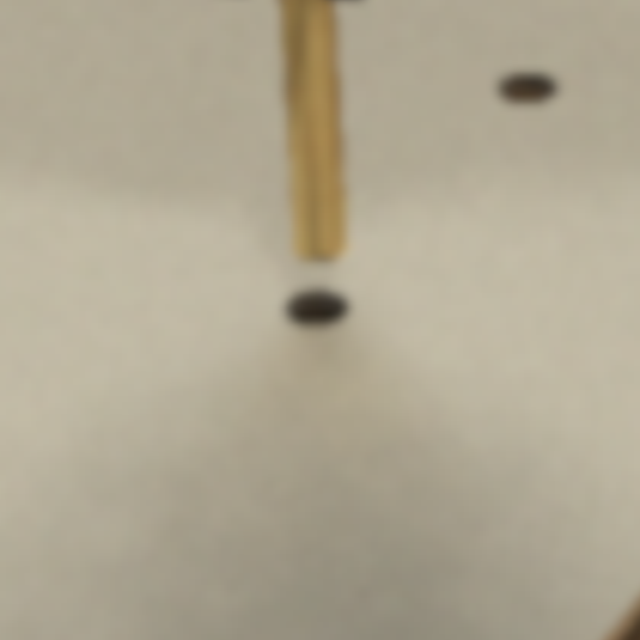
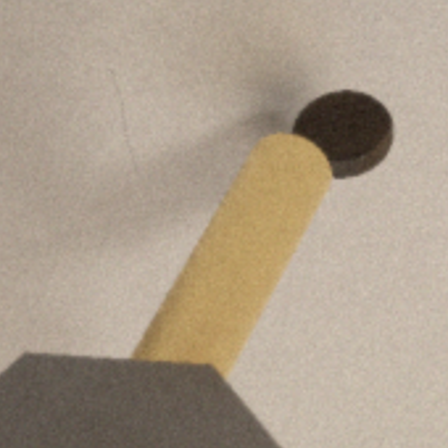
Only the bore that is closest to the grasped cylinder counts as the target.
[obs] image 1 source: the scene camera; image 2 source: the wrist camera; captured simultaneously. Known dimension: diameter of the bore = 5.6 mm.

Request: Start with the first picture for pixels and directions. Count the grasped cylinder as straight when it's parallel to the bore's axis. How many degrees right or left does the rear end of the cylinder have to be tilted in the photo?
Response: 2° right.

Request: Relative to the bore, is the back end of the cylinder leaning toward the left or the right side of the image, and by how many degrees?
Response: Toward the left side, 2 degrees

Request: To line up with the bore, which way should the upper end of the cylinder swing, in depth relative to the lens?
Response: Toward the lens

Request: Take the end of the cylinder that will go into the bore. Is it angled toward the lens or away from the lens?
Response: Toward the lens

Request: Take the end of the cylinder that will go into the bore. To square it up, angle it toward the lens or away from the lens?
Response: Away from the lens

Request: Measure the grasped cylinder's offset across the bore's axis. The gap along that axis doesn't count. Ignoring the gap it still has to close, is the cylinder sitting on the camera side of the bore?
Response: No

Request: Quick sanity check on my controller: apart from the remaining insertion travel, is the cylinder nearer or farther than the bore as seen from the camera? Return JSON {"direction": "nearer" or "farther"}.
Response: {"direction": "farther"}

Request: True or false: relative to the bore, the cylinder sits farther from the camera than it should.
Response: True
